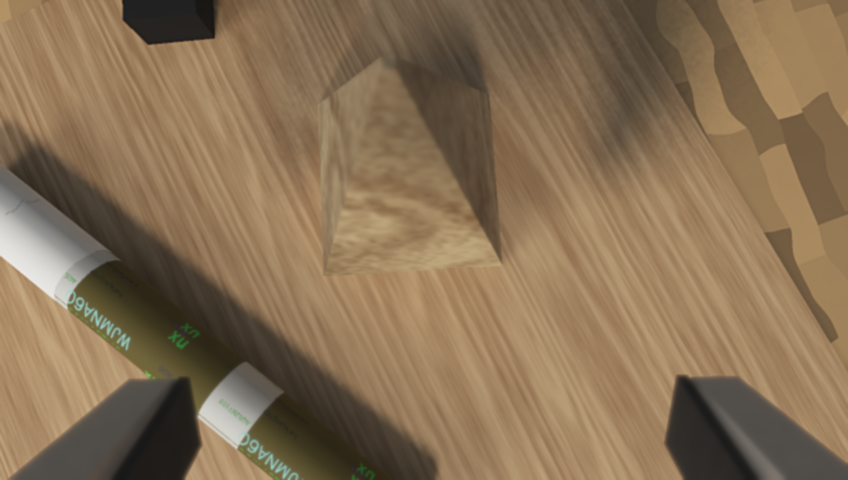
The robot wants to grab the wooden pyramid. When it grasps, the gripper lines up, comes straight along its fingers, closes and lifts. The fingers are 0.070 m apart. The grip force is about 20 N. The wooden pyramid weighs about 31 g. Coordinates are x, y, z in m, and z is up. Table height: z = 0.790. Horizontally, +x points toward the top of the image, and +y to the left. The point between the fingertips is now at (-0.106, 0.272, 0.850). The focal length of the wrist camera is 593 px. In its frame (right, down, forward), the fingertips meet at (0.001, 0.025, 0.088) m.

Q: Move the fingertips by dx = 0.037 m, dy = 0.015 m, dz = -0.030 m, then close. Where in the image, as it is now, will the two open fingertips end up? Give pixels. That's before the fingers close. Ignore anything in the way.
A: (191, 205) and (528, 202)

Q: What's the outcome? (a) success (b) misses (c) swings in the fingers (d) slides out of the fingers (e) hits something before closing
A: a

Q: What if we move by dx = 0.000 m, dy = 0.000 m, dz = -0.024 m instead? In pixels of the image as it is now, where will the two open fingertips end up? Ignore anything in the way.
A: (246, 392) and (619, 391)

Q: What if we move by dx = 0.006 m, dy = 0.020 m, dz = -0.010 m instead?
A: (101, 362) and (519, 360)
